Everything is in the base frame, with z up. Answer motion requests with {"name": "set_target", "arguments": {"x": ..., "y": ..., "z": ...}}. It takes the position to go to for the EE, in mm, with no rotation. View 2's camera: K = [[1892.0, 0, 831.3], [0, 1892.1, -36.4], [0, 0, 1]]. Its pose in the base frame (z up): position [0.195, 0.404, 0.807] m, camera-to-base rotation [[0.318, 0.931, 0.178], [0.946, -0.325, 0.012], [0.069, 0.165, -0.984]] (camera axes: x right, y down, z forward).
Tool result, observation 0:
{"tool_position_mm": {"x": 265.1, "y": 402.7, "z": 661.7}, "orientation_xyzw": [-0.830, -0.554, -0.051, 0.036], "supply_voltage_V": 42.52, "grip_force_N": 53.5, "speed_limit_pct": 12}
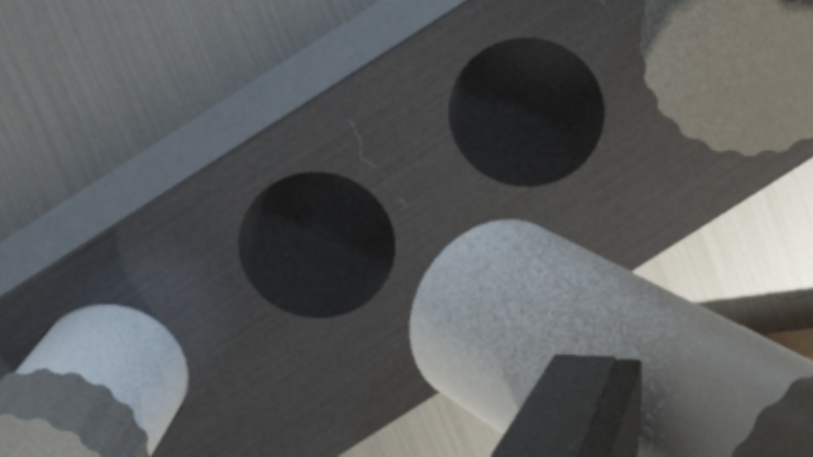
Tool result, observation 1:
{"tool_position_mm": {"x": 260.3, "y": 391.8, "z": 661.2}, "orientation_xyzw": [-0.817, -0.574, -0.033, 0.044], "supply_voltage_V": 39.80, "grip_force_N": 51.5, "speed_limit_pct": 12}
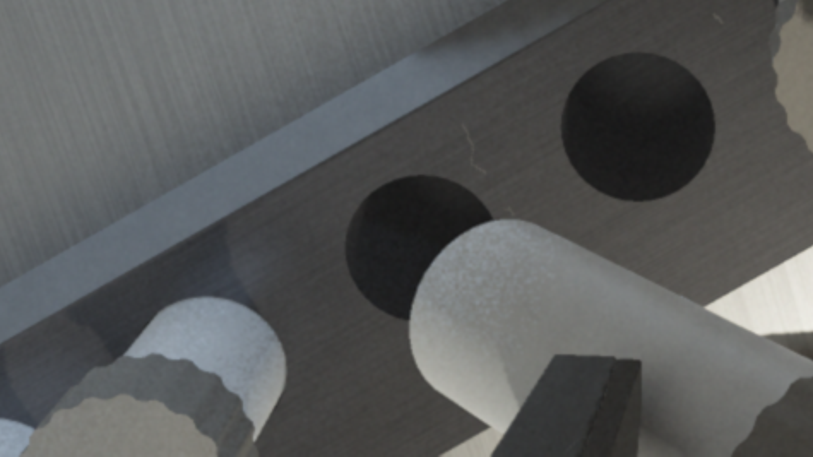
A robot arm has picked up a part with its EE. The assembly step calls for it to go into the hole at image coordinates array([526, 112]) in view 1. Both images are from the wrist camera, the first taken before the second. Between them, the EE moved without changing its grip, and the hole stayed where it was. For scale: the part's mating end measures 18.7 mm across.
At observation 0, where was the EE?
{"x": 265.1, "y": 402.7, "z": 661.7}

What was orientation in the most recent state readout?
[-0.817, -0.574, -0.033, 0.044]

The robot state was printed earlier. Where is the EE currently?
{"x": 260.3, "y": 391.8, "z": 661.2}
